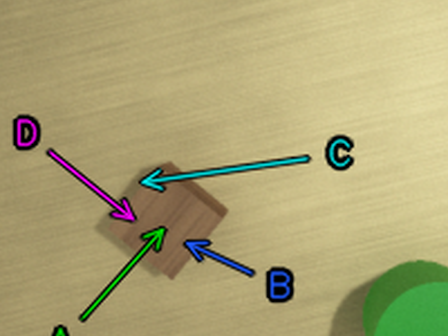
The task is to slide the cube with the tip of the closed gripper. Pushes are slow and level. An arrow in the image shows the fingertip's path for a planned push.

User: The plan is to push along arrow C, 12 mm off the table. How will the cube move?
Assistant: It slides, and turns counterclockwise by about 40° (seen from above).
